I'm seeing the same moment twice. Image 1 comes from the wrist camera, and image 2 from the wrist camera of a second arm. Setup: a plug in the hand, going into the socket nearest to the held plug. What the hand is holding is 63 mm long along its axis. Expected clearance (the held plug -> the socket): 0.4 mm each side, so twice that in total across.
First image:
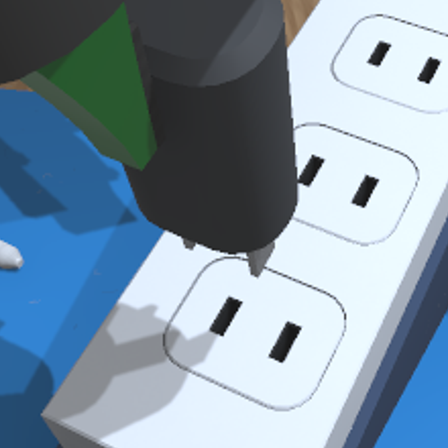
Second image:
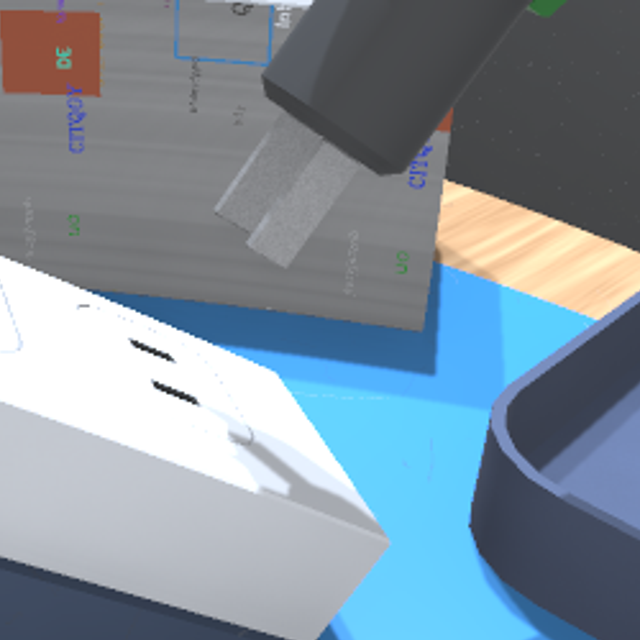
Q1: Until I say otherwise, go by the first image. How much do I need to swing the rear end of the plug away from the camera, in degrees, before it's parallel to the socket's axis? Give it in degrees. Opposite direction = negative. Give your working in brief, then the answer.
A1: If it were straight, the plug would be seen about 31° from end-on
It's seen about 28° from end-on
Its rear end leans 31 - 28 = 3° toward the camera, so its tip points away from the camera
Answer: 3
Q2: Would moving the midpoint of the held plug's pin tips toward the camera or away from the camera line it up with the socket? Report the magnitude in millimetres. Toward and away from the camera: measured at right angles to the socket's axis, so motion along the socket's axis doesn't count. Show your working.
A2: The first image: tip at (230, 248), socket at (255, 328)
The second image: tip at (247, 240), socket at (163, 371)
Let g be the gap along the axis, d the offset away from the first image's camera, and s the offset to the right in the first image
s ≈ -1.9 mm
In the first image it looks 14.1 mm out along the axis: 0.44 g + 0.9 d + 0.01 s = 14.1
In the second image it looks 21.2 mm out along the axis: 0.95 g - 0.28 d + 0.13 s = 21.2
Solving: g = 23.8 mm, d = 4.1 mm
Answer: 4.1 mm toward
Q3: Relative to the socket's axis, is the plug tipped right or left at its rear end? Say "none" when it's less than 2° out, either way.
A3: none
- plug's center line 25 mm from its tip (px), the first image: (212, 171)
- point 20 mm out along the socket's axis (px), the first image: (246, 276)
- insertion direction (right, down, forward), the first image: [0.01, 0.63, 0.78]
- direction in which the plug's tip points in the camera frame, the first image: [0.01, 0.58, 0.82]
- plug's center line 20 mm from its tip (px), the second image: (332, 119)
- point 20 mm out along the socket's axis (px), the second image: (235, 256)
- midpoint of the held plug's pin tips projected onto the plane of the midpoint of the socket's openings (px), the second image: (159, 379)
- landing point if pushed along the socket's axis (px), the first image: (241, 312)
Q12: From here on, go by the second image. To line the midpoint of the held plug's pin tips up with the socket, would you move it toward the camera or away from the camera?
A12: away
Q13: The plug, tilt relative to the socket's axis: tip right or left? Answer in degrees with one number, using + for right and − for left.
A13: -2
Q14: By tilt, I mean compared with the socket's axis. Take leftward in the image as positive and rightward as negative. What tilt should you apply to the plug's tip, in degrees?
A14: -2°
